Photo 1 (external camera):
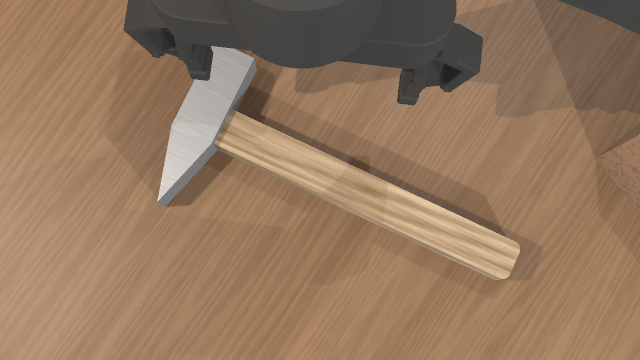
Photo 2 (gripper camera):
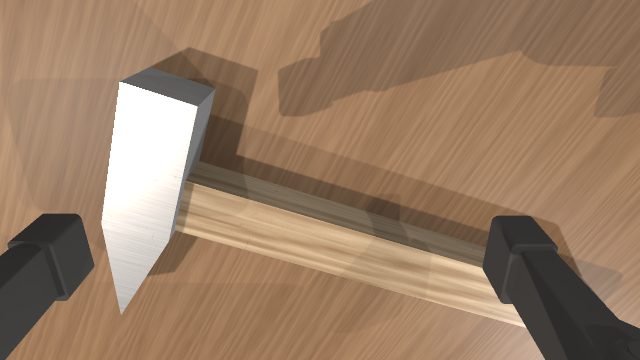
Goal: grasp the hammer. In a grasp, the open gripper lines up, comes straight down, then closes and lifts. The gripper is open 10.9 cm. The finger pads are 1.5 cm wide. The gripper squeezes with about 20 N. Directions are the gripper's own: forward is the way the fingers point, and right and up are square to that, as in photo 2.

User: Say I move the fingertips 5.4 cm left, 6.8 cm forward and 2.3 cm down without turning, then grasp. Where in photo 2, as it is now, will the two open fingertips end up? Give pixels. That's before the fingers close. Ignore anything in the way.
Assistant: (58, 199) and (303, 200)

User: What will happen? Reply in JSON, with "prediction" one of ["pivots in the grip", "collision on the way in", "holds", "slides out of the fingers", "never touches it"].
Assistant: {"prediction": "collision on the way in"}
